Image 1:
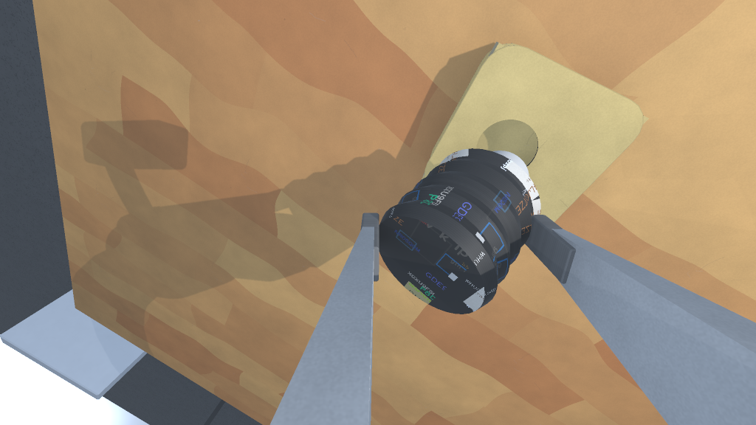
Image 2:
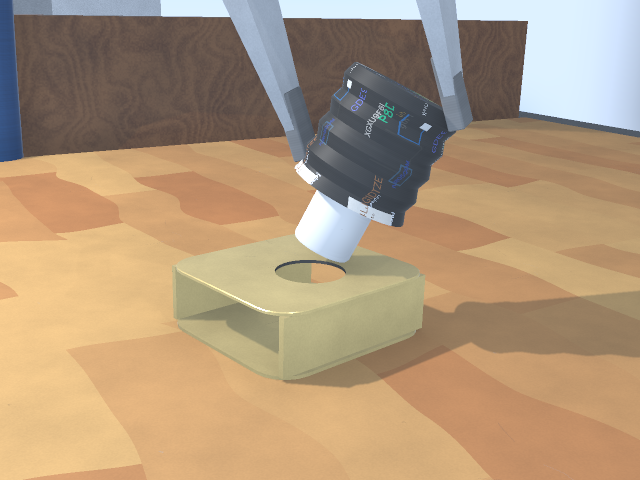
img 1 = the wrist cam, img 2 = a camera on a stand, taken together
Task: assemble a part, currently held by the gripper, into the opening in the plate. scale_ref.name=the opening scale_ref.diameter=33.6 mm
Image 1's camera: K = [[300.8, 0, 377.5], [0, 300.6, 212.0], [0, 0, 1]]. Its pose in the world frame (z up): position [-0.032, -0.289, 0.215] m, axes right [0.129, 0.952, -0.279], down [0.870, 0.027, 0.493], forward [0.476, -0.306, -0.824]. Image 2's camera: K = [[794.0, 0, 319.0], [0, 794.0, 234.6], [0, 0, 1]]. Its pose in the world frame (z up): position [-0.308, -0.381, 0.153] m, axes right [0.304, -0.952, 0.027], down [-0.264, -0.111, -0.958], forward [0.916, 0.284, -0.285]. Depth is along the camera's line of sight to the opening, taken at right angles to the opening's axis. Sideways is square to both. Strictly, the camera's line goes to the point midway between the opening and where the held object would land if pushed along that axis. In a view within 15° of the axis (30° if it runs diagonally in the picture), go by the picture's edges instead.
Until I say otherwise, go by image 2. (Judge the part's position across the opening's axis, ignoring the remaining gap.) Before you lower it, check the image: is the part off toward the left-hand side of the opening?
No
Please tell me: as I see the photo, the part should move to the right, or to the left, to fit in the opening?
To the left
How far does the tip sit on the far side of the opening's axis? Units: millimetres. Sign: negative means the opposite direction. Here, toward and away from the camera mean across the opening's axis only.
10.5
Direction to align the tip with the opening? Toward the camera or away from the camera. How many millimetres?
10.5 mm toward
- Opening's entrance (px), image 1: (506, 148)
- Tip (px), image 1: (503, 172)
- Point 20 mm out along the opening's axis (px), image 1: (508, 160)
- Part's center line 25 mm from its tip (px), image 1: (484, 195)
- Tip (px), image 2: (321, 247)
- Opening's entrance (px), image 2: (310, 271)
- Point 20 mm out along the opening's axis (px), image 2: (311, 230)
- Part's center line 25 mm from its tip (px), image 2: (345, 202)
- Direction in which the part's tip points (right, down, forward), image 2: [-0.46, 0.85, 0.24]
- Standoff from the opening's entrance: 8.7 mm
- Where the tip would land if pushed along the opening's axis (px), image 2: (320, 264)
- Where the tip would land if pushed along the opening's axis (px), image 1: (502, 167)
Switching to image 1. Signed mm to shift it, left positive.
-4.1 mm
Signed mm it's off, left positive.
4.1 mm
